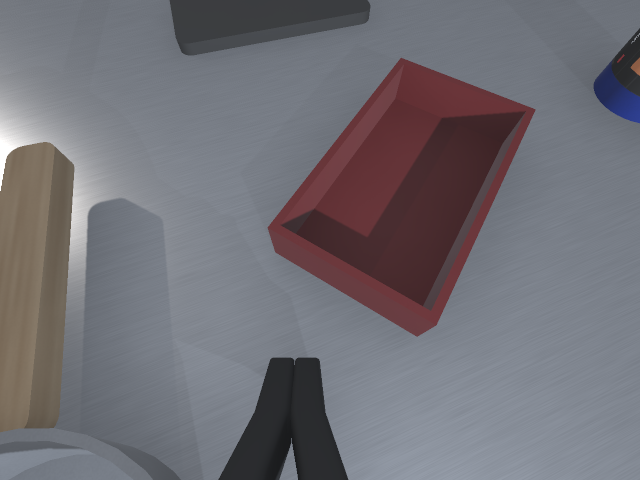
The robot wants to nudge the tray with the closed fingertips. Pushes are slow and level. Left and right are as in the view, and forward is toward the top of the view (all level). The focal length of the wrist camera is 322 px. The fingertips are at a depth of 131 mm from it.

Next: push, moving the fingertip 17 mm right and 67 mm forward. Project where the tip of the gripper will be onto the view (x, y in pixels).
(333, 230)

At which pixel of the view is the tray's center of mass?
(405, 184)

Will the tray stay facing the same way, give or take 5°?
No

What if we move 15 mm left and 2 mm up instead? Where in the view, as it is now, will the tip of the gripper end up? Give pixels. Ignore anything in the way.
(257, 375)

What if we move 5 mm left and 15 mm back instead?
(280, 418)
